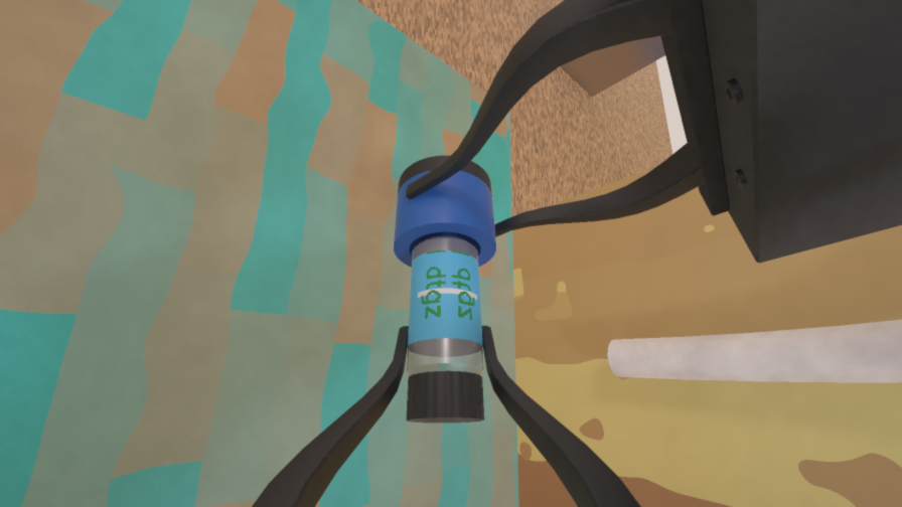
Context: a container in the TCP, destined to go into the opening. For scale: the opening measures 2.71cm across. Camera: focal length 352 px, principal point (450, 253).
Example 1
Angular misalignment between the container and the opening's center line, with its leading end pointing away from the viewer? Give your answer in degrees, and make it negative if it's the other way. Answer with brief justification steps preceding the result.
If it were straight, the container would be seen about 61° from end-on
It's seen about 60° from end-on
Its tail end leans 61 - 60 = 1° toward the viewer, so its leading end points away from the viewer
Final answer: 1
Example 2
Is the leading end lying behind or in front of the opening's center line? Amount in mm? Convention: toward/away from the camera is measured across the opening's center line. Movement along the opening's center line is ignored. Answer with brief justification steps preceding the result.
Leading end at (445, 250), opening at (445, 251)
Gap along the axis ≈ 0.2 mm
Pushed straight in, it lands at (445, 249)
Its miss has a component of 1.3 px toward the viewer
Scale that way ≈ 1.31 px/mm
Offset = 1.3 / 1.31 = 1.0 mm
Final answer: In front, 1.0 mm
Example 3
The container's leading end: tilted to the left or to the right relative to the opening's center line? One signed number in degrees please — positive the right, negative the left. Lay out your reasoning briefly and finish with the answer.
Leading end at (445, 250)
50 mm back along its center line: (445, 392)
If it were straight, that would be at (445, 392)
The difference has a component of 0.2 px to the left
At about 3.28 px/mm, that's 0.2 / 3.28 = 0.1 mm
Its tail end leans asin(0.1 / 50) = 0° that way
Final answer: 0
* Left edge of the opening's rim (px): (409, 251)
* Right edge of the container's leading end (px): (472, 250)
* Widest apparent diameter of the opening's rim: 72 px
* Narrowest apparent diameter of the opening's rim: 35 px
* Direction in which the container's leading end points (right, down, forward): [-0.01, -0.87, 0.49]
